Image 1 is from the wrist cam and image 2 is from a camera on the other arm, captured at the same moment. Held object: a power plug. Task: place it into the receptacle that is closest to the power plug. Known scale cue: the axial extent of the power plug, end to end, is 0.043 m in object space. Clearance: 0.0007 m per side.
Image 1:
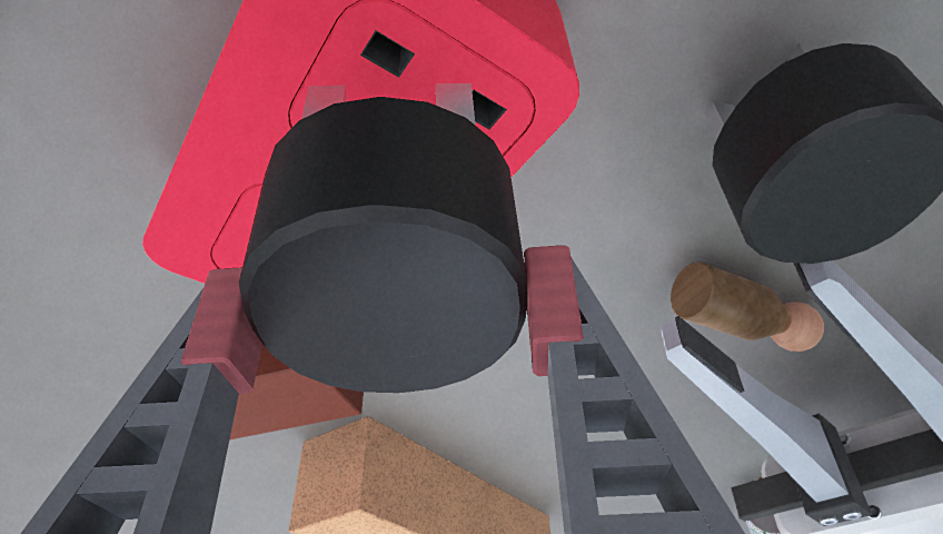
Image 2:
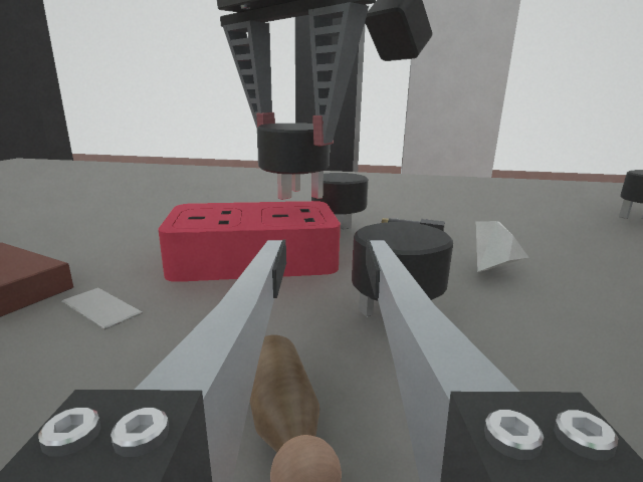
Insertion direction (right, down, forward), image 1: [-0.03, -0.75, 0.66]
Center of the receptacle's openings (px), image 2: [292, 215]
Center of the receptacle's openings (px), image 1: [411, 117]
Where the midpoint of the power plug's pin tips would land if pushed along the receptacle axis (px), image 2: [294, 213]
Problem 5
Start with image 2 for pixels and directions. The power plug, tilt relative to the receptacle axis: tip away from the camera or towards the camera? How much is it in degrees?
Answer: Away, 2°
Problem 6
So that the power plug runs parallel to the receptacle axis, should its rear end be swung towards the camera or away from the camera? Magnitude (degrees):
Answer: Away, 2°
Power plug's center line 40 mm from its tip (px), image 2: [294, 131]
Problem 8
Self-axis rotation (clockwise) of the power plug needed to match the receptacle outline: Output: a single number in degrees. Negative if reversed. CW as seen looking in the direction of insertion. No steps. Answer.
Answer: 34
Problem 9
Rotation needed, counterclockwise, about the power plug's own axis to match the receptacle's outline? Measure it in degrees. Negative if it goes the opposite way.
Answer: -34
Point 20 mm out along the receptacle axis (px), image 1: [407, 180]
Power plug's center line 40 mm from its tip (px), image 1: [389, 305]
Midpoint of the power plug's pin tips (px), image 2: [294, 196]
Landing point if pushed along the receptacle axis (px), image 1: [398, 101]
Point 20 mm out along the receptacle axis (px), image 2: [292, 184]
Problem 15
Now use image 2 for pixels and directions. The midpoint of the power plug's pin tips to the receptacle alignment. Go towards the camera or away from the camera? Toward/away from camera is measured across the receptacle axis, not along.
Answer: Towards
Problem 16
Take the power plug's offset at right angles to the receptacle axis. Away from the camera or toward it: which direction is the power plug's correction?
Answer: Toward the camera.
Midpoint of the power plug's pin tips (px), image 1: [395, 135]
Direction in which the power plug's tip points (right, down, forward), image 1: [-0.06, -0.76, 0.64]
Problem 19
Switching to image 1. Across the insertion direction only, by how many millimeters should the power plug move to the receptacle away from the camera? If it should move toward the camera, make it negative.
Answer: +3.3 mm
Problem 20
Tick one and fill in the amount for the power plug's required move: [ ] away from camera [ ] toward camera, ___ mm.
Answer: Away from camera, 3.3 mm
